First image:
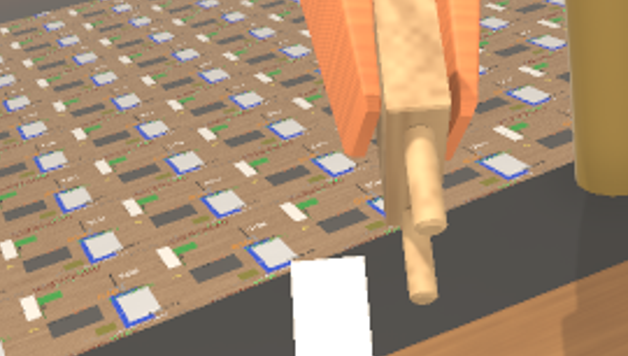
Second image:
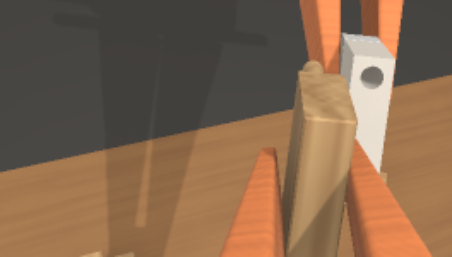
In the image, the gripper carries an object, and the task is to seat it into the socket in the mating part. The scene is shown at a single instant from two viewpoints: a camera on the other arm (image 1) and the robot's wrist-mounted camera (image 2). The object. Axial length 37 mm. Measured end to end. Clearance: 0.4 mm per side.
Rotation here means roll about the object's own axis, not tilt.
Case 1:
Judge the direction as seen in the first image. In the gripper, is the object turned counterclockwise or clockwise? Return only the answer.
Counterclockwise
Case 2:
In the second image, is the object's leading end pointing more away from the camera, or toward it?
Away
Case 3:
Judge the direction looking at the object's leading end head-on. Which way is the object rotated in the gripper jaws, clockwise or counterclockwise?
Counterclockwise
